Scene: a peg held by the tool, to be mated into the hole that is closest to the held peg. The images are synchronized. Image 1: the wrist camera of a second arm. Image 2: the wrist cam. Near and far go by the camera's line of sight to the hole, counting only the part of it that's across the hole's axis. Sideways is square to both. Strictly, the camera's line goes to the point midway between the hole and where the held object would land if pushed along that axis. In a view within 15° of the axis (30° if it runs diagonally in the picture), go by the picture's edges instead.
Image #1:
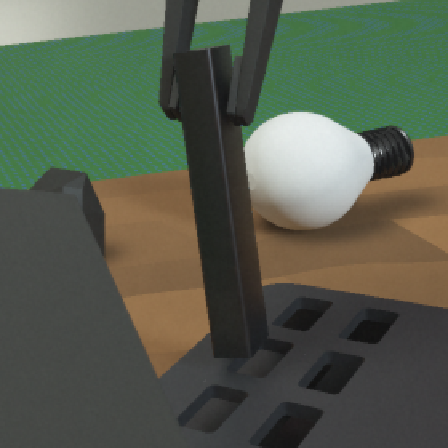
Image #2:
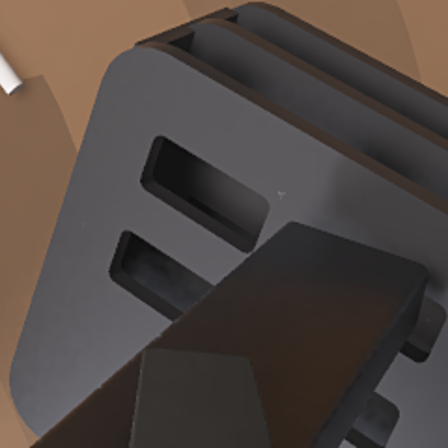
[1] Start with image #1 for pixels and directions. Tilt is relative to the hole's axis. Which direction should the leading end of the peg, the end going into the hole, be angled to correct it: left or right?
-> left
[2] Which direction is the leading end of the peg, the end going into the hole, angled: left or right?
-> right
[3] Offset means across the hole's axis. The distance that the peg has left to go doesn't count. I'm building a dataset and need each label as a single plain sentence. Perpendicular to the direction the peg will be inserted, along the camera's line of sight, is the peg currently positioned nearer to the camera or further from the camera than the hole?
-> It is positioned nearer to the camera.
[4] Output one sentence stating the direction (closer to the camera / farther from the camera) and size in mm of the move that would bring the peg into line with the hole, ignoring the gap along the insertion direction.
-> Move it 1.7 mm farther from the camera.
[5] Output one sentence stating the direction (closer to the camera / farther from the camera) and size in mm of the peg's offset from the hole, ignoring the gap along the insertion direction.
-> The peg is 1.7 mm closer to the camera.
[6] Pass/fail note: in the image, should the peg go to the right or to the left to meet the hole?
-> To the right
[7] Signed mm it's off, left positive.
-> 5.4 mm
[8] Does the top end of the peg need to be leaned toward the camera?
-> Yes
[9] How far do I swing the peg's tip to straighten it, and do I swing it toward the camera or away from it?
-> 9°, away from the camera
